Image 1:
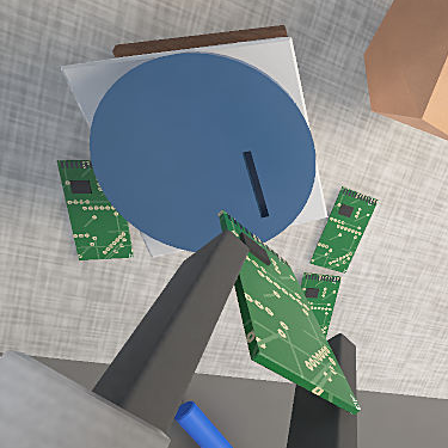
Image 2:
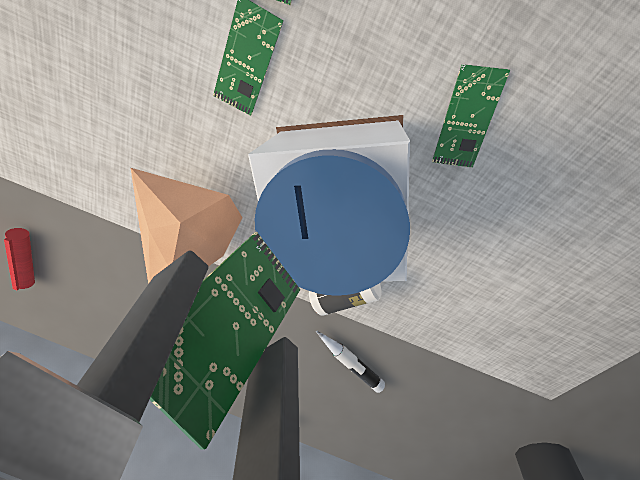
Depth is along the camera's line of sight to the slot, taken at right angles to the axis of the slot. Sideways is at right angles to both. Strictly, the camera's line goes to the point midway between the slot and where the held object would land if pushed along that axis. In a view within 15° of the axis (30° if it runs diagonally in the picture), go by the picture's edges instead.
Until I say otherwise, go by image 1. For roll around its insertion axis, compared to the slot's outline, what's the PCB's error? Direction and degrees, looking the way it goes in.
Counterclockwise 29°
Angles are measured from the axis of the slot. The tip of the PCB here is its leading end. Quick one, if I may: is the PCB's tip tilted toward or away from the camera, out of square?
Away
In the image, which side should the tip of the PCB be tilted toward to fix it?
Right
